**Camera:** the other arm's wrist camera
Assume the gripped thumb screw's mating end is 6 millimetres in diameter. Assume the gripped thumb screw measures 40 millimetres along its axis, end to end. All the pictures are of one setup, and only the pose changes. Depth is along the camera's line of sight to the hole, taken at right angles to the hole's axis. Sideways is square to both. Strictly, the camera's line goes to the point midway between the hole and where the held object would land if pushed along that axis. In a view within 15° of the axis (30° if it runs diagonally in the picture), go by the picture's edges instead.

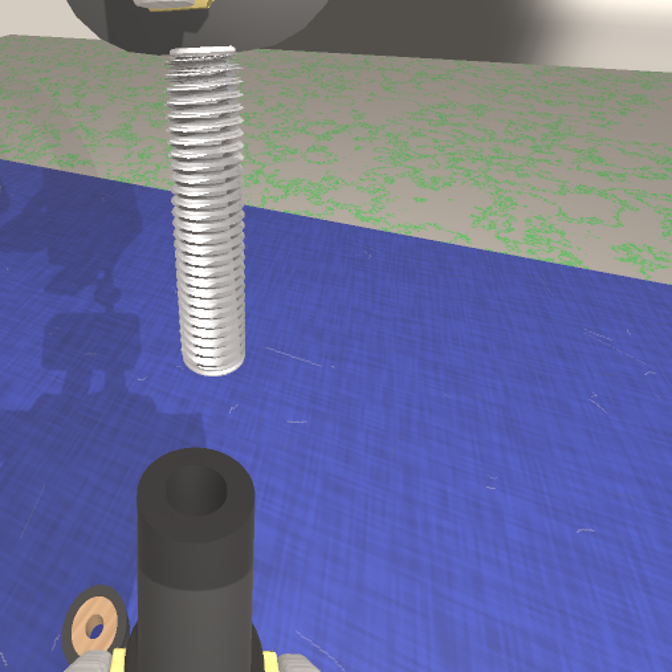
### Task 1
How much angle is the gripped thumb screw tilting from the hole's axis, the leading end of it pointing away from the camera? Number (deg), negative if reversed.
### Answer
+12
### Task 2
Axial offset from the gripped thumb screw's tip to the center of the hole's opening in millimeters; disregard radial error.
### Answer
16.6 mm

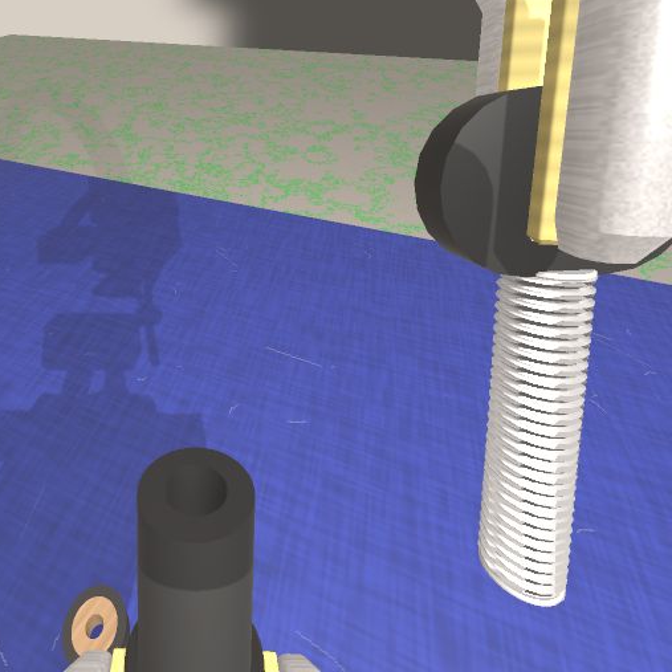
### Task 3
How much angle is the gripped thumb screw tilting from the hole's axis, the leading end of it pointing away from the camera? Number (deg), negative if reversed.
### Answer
+2
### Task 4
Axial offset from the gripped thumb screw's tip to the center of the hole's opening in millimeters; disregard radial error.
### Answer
0.3 mm

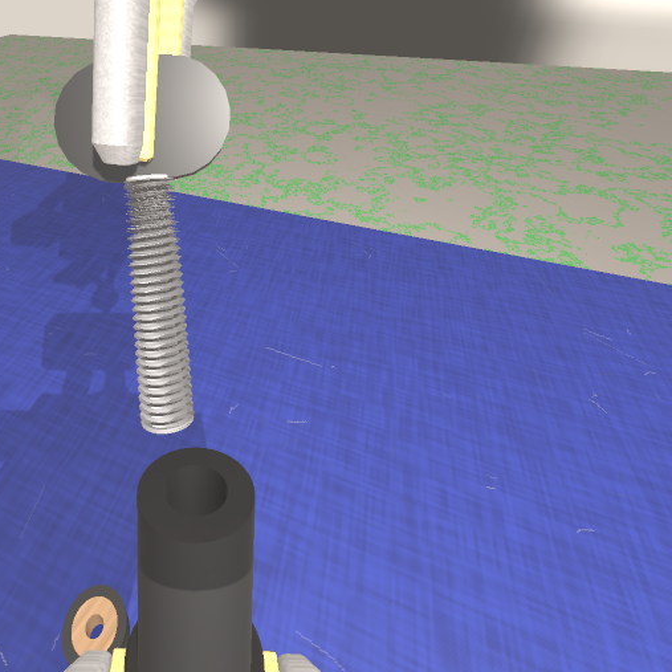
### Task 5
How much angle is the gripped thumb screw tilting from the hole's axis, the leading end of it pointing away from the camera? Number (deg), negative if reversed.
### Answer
-8
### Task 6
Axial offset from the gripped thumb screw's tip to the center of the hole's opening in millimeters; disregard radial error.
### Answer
5.8 mm

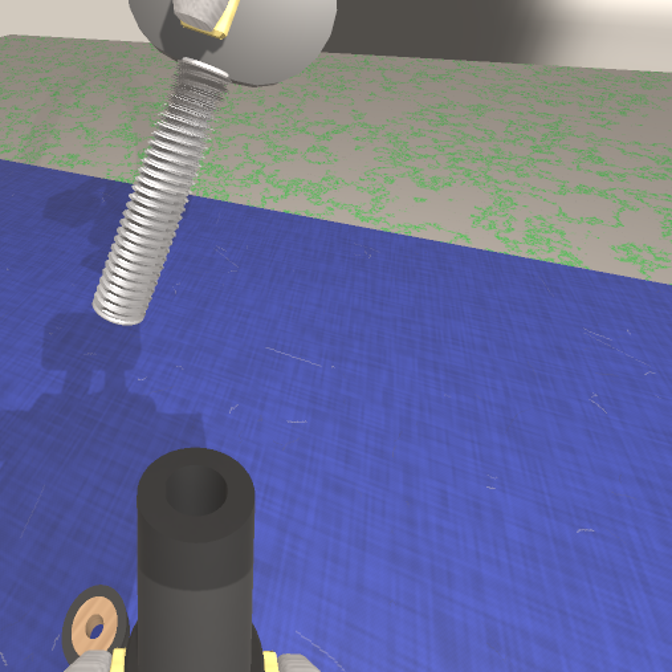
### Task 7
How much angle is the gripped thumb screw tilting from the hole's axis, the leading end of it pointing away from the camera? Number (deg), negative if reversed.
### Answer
+7
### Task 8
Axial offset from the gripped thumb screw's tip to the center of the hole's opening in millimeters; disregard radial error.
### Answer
18.1 mm

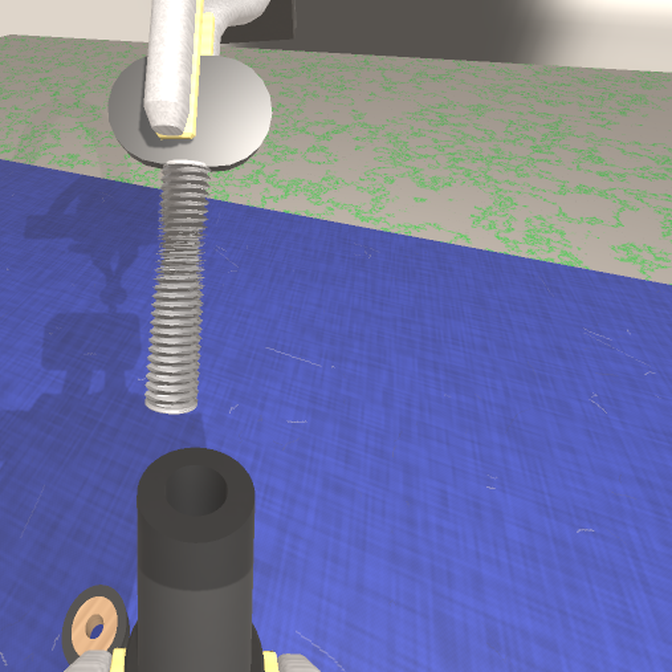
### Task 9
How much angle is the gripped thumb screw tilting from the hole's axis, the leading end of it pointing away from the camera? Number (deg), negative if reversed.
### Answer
-14
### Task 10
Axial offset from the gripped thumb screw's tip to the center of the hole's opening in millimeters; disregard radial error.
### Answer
7.6 mm

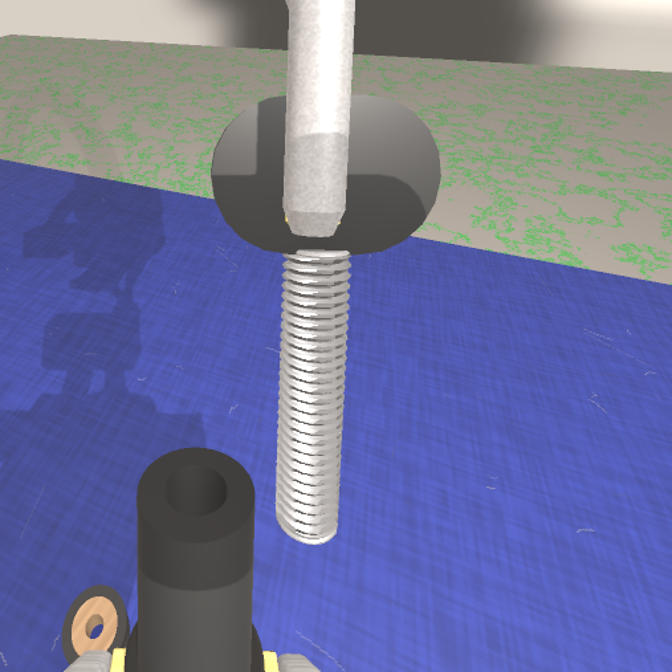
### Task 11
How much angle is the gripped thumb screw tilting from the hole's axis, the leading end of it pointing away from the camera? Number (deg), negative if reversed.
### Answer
0
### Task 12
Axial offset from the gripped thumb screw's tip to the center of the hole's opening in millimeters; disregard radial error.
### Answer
0.2 mm

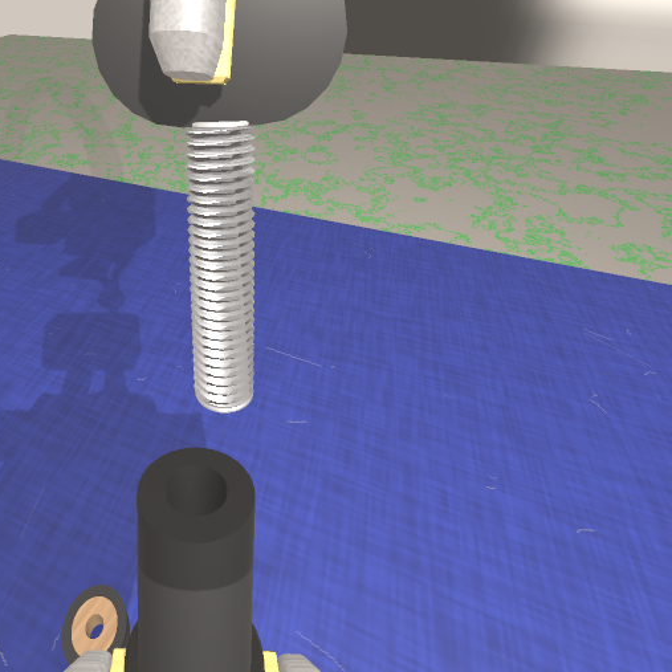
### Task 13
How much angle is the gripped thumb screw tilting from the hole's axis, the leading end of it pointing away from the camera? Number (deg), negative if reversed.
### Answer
+9
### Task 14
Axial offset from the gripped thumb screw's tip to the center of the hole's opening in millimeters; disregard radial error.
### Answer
11.4 mm
